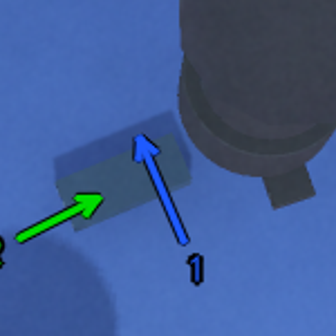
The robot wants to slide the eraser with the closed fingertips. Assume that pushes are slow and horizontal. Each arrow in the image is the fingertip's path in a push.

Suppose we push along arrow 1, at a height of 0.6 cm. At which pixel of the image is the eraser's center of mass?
(123, 183)

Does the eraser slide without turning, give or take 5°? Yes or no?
No
